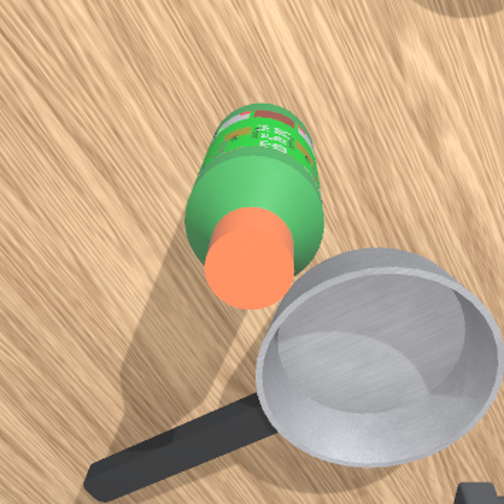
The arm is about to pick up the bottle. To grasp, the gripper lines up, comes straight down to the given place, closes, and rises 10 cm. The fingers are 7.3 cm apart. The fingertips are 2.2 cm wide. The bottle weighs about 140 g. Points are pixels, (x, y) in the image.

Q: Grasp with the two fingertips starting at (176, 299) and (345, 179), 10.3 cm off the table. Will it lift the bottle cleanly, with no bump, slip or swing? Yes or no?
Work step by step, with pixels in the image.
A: Way in: clear.
The fingers overlap it by 2.0 cm from their tips.
Width at the pads: 2.7 cm
Once gripped, the pads press on it head-on.
Weight: about 140 g
Center of mass: (258, 194), 0.0 cm horizontally from the middle of where it's gripped
The pads can hold that.
Answer: Yes
